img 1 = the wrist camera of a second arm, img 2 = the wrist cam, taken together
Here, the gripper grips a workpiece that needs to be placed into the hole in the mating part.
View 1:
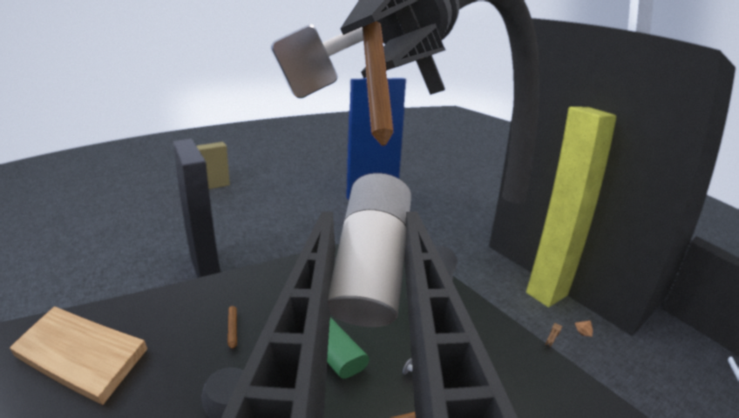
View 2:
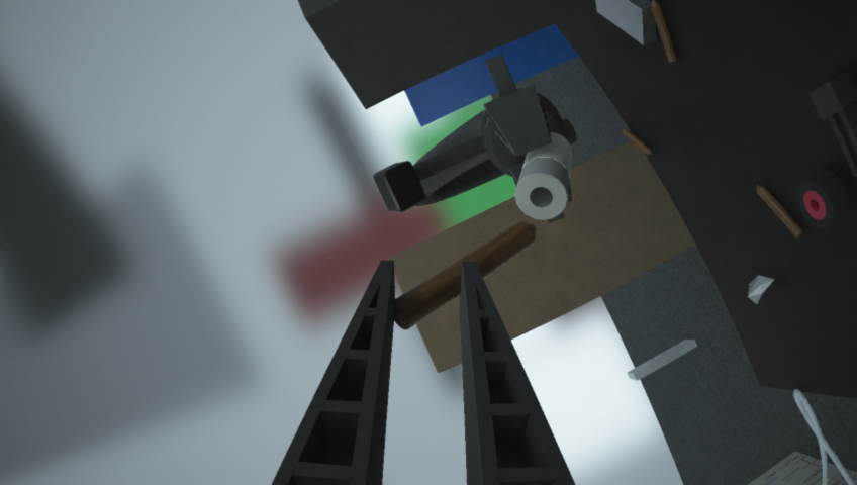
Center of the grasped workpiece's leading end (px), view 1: (383, 144)
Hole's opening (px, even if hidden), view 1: (381, 193)
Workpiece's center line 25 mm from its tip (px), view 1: (378, 93)
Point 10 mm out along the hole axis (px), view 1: (384, 174)
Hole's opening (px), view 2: (541, 197)
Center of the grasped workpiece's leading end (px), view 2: (533, 227)
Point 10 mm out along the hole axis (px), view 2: (538, 209)
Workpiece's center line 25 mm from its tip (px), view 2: (488, 257)
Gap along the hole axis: 28.1 mm
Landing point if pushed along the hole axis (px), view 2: (541, 191)
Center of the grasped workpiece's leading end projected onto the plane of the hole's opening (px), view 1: (374, 194)

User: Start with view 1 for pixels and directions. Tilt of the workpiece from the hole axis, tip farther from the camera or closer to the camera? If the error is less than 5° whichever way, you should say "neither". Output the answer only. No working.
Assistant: Farther

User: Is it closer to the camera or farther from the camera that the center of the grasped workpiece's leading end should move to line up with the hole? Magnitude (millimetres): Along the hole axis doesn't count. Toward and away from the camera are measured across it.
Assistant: 1.4 mm closer

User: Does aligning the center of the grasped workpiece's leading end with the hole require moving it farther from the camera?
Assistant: No

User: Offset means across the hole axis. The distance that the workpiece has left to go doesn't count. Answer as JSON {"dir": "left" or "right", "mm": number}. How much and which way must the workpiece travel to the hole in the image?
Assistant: {"dir": "right", "mm": 2.4}

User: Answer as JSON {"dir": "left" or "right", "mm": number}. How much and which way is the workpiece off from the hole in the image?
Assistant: {"dir": "left", "mm": 2.4}

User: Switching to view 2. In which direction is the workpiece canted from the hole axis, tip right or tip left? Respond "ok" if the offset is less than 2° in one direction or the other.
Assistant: Right

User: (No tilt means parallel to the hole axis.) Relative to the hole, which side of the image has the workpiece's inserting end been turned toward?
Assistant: Right
